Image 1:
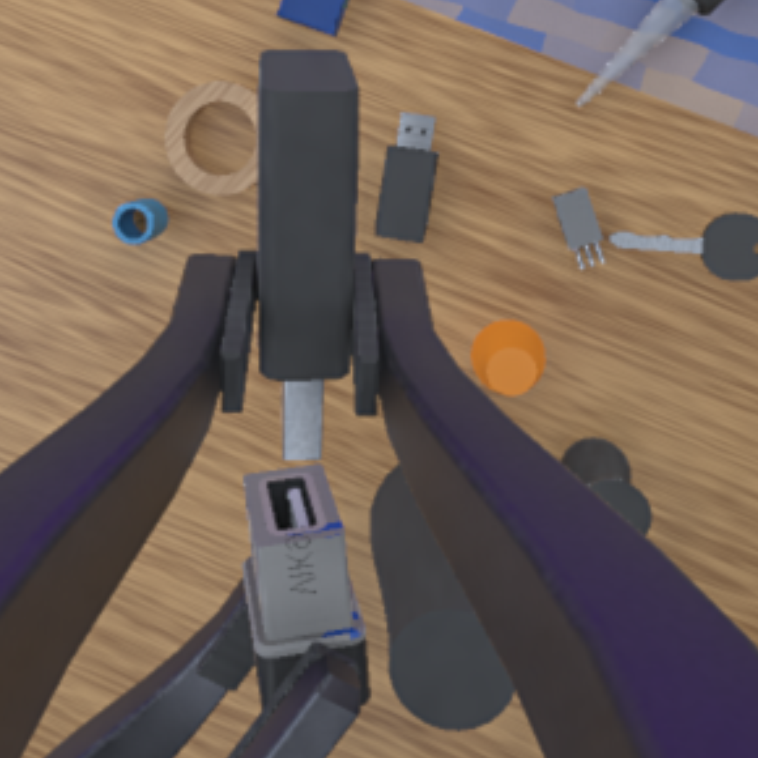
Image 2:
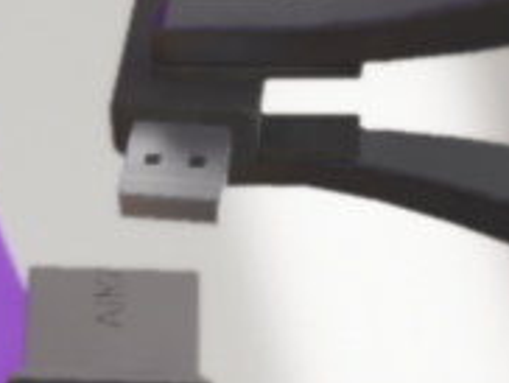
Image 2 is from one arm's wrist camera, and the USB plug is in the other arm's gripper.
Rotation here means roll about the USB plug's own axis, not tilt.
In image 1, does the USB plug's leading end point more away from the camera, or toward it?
Away
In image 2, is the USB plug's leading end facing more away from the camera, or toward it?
Toward
